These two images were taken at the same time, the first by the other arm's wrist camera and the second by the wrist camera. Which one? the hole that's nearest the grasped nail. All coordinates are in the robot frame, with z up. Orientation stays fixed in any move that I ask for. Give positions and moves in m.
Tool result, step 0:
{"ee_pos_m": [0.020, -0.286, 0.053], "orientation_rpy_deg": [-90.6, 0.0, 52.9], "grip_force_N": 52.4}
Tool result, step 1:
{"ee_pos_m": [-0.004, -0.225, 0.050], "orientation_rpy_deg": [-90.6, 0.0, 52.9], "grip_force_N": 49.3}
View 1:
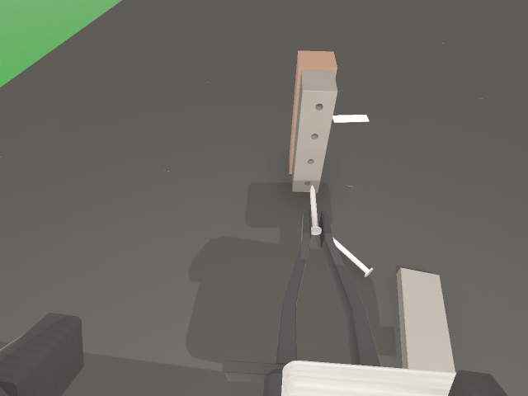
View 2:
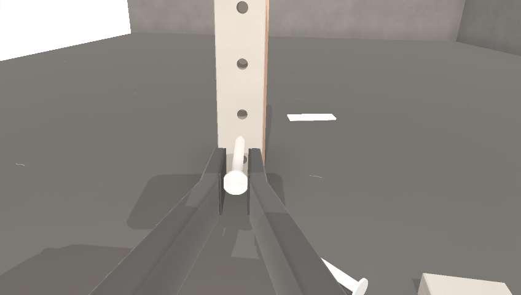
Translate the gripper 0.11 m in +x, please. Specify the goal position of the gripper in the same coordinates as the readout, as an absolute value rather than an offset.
[0.106, -0.225, 0.050]
